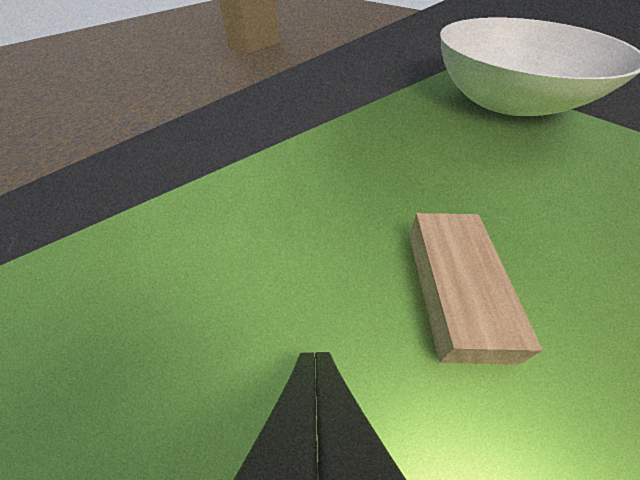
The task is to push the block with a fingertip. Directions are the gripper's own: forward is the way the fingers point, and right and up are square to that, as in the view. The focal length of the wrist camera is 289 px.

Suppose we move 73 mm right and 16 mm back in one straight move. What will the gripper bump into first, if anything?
Nothing

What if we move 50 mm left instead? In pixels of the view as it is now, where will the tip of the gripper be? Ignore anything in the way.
(199, 360)

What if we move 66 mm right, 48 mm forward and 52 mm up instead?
(424, 225)
